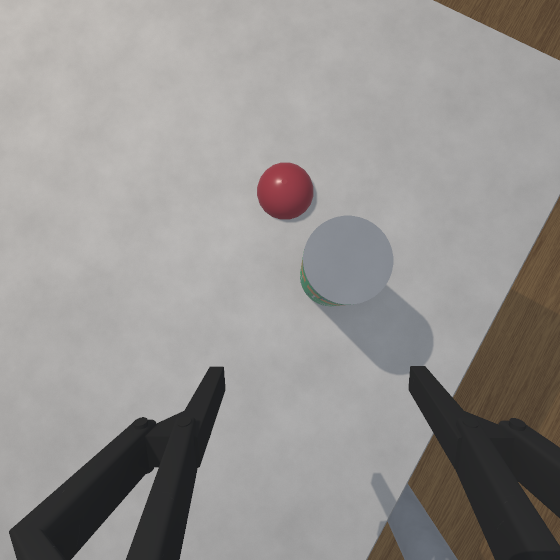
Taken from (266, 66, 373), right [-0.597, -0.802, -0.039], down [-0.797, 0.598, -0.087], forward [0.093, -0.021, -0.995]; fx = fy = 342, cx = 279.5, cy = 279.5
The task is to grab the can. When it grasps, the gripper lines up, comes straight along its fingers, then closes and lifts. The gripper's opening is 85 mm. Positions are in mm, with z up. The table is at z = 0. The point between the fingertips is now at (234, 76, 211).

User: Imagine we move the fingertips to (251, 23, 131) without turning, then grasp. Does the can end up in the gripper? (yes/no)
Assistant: no

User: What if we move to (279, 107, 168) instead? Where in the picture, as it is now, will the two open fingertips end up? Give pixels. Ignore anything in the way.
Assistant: (154, 333) and (295, 332)

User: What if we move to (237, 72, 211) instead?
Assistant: (228, 369) and (412, 368)

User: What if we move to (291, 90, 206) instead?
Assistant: (136, 299) and (309, 297)

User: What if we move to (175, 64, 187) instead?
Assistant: (318, 449) and (484, 450)

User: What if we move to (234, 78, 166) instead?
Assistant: (237, 365) and (381, 365)

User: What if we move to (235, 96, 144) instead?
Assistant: (220, 375) and (350, 375)

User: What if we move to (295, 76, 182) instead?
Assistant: (172, 279) and (322, 277)

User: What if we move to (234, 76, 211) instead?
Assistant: (224, 378) and (409, 378)
